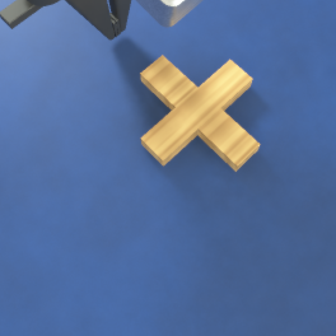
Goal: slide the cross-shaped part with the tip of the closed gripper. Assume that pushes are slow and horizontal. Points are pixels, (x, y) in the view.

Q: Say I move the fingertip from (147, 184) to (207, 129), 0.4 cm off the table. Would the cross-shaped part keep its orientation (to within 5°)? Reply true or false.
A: false
